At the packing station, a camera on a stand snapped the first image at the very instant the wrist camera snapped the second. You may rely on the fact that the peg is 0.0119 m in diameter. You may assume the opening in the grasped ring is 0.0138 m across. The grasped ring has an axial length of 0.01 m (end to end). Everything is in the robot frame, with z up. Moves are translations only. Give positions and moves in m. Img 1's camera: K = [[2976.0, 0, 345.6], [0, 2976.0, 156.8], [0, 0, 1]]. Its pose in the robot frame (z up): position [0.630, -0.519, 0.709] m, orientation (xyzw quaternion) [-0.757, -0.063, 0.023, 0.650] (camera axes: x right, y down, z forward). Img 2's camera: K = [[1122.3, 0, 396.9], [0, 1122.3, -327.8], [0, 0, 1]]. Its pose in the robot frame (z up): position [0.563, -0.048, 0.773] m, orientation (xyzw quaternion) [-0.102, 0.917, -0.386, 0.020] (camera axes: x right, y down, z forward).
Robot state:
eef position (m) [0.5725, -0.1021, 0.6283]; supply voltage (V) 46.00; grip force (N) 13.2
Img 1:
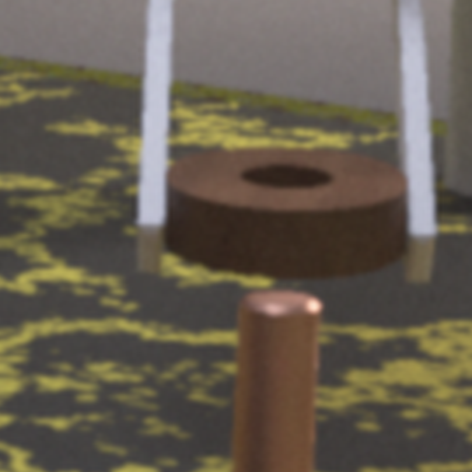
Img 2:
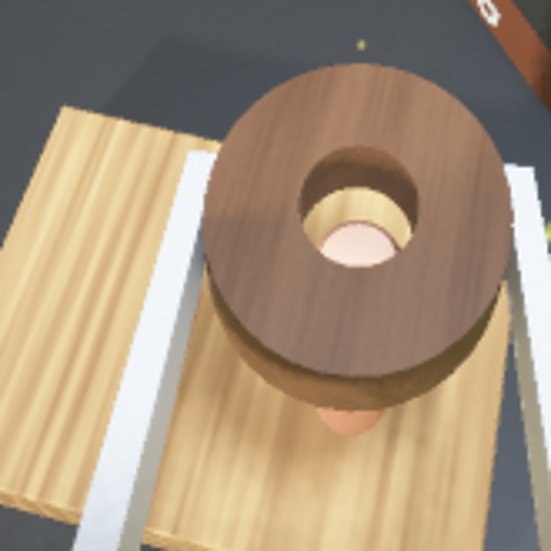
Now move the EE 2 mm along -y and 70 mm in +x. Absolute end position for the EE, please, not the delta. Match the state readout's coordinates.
[0.6425, -0.1041, 0.6283]
